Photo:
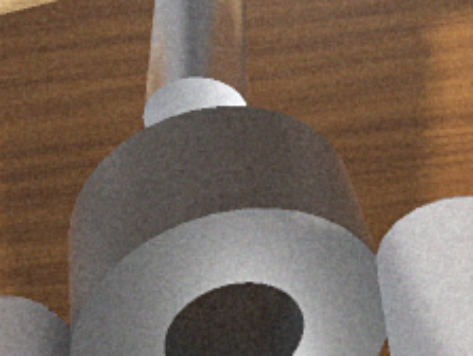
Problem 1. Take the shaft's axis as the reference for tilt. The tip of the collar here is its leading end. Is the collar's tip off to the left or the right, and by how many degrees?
The left, 9.1°
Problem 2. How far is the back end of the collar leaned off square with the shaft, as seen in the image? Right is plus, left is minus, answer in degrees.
9.1°
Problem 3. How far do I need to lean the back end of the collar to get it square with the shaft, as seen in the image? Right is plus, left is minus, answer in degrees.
-9.1°
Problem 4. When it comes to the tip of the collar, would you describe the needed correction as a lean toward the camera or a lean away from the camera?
Toward
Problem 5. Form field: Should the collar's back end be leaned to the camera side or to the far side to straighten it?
The back end should be leaned 4.7° to the far side.
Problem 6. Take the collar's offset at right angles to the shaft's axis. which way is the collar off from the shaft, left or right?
right
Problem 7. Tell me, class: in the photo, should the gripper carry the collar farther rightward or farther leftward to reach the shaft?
It should carry it farther leftward.
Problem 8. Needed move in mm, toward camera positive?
1 mm
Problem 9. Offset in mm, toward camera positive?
-1 mm
